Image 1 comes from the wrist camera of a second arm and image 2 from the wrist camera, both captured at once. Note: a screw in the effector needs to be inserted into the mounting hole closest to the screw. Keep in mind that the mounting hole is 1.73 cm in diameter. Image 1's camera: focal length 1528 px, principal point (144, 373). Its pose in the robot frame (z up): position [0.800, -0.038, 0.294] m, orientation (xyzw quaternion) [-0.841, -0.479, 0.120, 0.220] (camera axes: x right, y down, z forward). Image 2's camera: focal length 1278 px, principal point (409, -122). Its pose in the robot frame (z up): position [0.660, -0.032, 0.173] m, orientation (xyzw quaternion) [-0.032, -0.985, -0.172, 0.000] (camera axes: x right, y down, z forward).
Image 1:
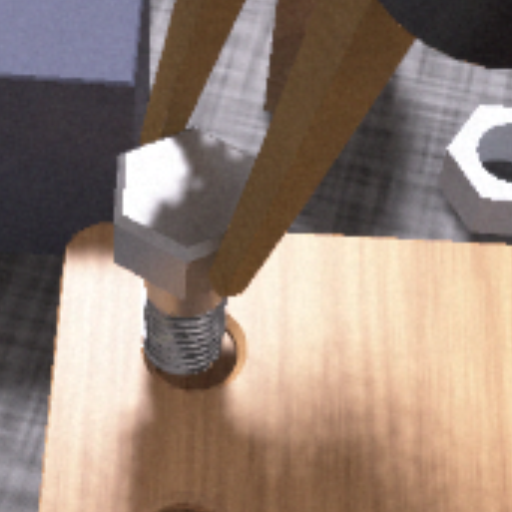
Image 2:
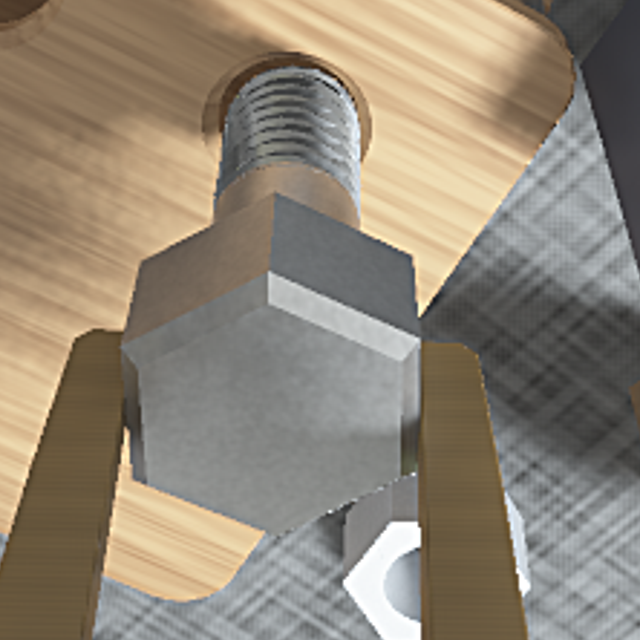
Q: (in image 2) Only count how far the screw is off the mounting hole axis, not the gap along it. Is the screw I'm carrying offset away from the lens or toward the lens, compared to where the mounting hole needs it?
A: It's offset toward the lens.
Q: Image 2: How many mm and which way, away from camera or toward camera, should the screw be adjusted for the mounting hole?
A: 2.3 mm away from the camera.
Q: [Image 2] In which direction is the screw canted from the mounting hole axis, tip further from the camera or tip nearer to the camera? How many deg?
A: nearer, 0.6°
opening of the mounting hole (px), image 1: (194, 347)
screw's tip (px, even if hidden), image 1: (182, 342)
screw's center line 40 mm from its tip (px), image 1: (189, 216)
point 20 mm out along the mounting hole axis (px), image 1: (198, 293)
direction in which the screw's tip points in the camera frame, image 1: [-0.01, 0.52, 0.85]
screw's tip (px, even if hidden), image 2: (293, 121)
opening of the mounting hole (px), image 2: (287, 127)
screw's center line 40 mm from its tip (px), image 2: (277, 356)
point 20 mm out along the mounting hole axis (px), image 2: (272, 225)
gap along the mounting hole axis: 0.21 cm
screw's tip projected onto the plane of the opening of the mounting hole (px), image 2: (294, 111)
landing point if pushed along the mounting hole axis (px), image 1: (182, 348)
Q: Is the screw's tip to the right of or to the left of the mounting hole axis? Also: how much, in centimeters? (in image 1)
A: left, 0.23 cm
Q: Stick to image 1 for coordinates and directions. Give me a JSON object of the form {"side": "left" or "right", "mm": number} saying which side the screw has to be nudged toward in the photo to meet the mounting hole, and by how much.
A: {"side": "right", "mm": 2.3}
